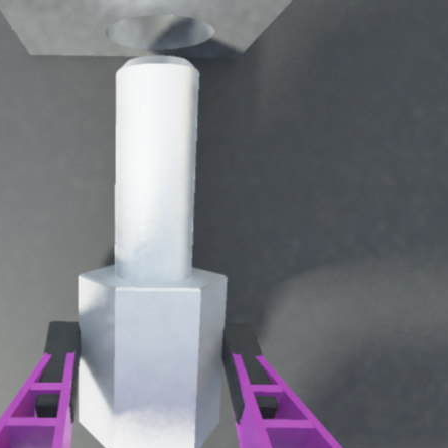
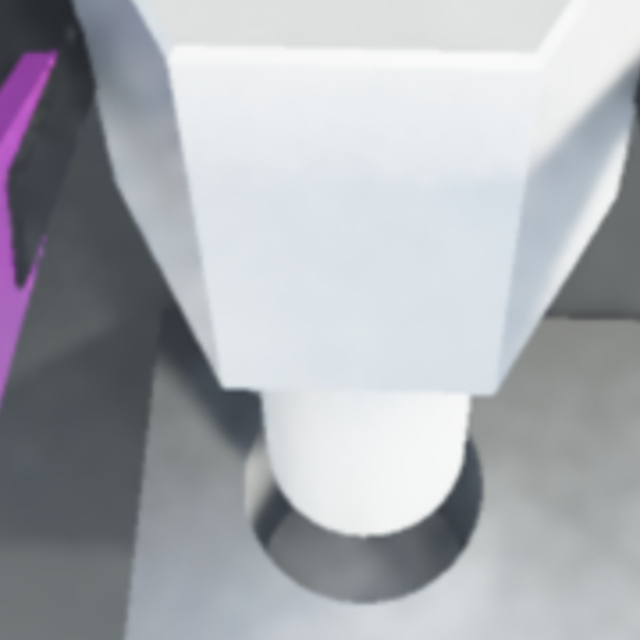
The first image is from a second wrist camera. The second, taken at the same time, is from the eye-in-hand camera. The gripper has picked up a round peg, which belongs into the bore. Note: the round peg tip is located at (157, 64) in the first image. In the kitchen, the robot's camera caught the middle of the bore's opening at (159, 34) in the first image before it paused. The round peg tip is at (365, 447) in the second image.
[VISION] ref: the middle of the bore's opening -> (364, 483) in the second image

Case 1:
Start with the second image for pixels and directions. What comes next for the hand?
It's lined up and straight, so push it straight in.

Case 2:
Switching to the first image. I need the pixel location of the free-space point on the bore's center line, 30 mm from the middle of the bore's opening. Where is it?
(155, 182)

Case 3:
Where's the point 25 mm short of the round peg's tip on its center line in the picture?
(154, 184)

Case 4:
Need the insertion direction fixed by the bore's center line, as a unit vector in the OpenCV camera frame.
[0.01, -0.98, -0.18]

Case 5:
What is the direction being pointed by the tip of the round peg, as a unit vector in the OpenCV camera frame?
[0.01, -0.98, -0.18]

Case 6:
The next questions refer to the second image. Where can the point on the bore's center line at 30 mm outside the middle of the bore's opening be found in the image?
(364, 343)

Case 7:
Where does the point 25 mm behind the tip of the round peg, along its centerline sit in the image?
(365, 324)

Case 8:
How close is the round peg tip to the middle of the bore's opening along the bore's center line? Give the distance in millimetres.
5.6 mm

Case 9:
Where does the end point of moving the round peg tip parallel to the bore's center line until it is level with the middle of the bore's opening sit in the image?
(365, 470)

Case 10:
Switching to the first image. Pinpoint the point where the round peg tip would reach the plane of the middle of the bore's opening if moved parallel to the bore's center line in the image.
(158, 36)
